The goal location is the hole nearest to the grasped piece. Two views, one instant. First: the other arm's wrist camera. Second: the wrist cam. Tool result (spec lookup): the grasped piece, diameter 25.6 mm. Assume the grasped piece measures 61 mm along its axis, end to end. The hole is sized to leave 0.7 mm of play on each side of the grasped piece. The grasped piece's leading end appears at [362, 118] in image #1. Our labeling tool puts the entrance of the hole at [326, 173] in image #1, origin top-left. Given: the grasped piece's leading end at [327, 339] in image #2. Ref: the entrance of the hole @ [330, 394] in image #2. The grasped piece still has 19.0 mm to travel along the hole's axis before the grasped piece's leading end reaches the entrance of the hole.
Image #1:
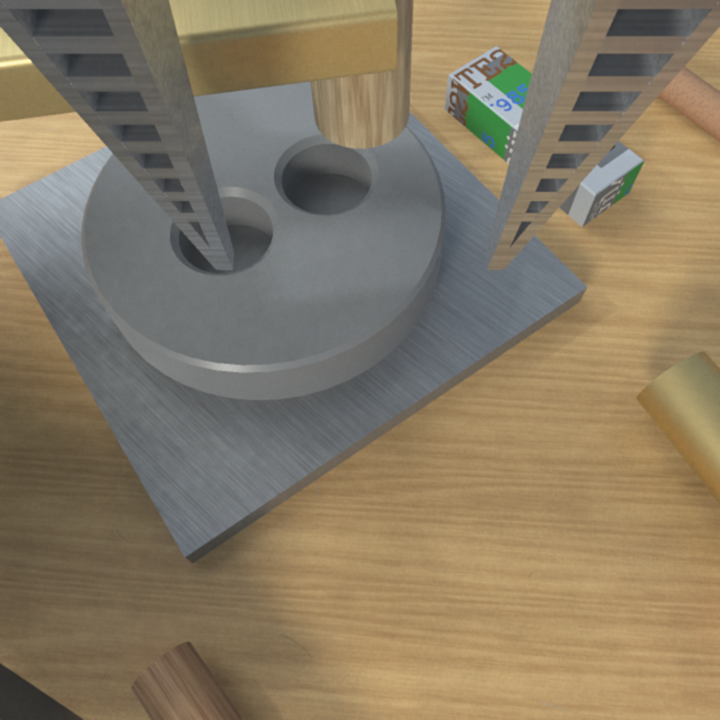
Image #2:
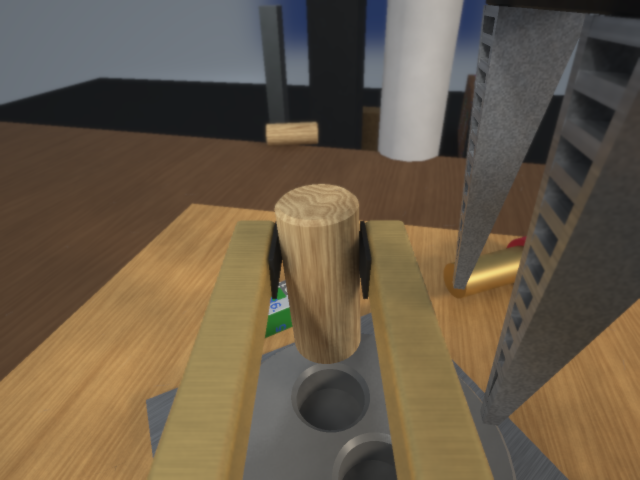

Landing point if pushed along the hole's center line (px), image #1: [363, 166]
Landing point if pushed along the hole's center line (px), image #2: [328, 370]
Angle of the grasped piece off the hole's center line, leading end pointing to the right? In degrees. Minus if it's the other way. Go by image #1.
+0.4
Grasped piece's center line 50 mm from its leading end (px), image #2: [318, 231]
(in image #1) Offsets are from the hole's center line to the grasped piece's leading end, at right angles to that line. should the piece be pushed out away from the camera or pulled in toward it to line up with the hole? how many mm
pulled in toward the camera, 1.7 mm
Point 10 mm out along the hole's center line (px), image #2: [330, 378]
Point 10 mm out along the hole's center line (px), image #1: [323, 149]
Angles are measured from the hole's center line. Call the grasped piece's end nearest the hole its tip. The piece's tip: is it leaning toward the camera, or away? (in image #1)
toward
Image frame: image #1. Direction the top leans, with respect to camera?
Away from the camera.
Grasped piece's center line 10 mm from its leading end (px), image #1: [360, 87]
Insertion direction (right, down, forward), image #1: [0.02, 0.45, 0.89]
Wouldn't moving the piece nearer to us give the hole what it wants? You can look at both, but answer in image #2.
Yes
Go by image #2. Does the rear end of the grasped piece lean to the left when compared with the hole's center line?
Yes
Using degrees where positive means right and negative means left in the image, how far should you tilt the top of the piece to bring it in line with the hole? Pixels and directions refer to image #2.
2.5°
